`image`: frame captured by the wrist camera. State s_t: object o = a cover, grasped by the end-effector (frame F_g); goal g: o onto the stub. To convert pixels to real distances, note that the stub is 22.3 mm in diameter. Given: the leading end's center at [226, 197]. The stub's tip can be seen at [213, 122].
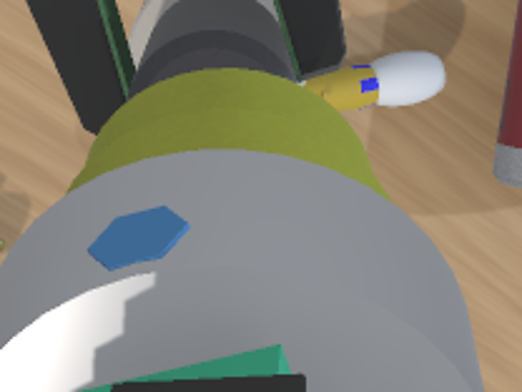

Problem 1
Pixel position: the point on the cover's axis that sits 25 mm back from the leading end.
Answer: [224, 340]

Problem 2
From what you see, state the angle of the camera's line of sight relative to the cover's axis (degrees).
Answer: 32 deg

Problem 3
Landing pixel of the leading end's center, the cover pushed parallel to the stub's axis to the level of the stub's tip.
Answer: [227, 143]

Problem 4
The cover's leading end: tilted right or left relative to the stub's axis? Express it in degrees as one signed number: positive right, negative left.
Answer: 0

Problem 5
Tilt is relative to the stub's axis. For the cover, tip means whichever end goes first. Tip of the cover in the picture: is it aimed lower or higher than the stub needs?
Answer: higher

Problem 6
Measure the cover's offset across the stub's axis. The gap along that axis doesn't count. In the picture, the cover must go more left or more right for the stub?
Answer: More left

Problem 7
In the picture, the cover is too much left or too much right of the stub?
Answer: Too much right

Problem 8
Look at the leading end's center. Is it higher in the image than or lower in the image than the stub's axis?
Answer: lower
